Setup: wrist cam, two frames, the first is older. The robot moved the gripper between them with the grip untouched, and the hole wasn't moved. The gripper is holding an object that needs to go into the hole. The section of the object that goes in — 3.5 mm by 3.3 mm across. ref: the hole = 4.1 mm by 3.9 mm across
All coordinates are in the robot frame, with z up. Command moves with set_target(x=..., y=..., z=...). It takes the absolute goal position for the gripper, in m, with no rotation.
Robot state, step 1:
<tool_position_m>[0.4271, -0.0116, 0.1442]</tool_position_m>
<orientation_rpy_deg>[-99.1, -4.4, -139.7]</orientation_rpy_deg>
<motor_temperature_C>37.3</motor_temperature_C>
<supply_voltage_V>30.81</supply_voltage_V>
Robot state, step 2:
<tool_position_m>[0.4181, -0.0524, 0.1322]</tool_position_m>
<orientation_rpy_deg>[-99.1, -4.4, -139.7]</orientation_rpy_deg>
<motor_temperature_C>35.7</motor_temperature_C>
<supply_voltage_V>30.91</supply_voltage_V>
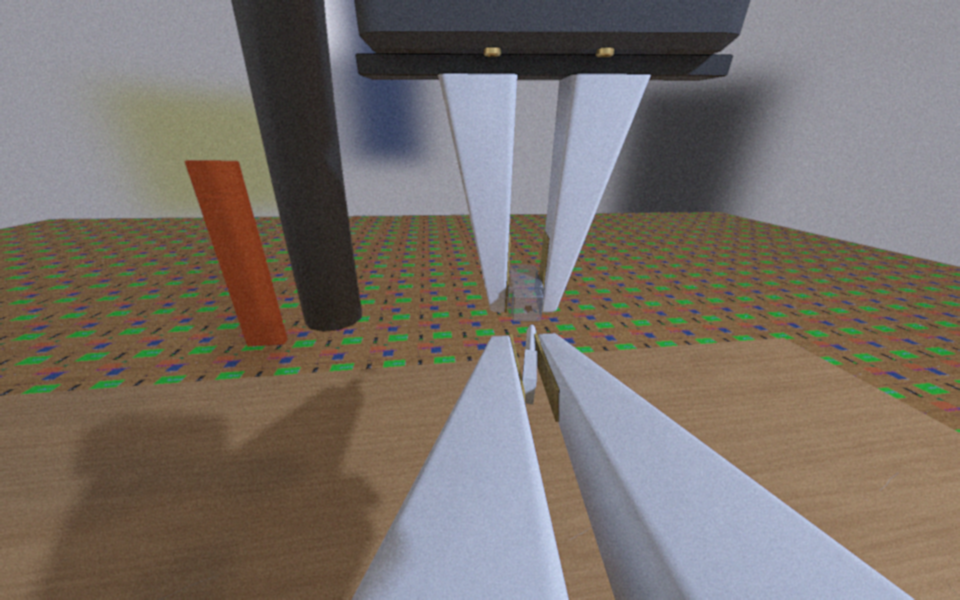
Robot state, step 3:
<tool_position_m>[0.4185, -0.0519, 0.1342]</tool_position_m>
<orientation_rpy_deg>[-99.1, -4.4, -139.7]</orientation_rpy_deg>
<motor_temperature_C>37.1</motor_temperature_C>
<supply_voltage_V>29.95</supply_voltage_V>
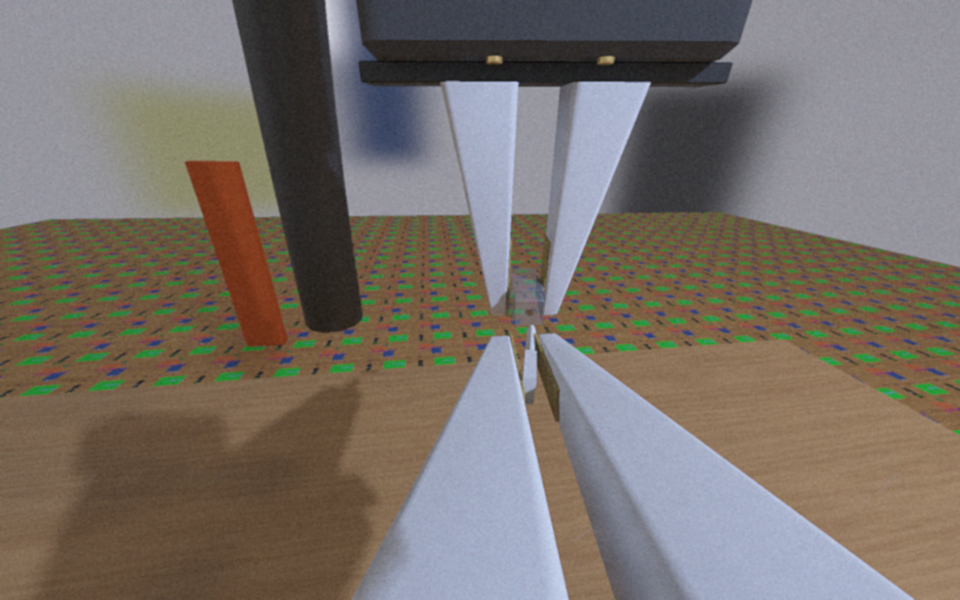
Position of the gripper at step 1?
[0.4271, -0.0116, 0.1442]
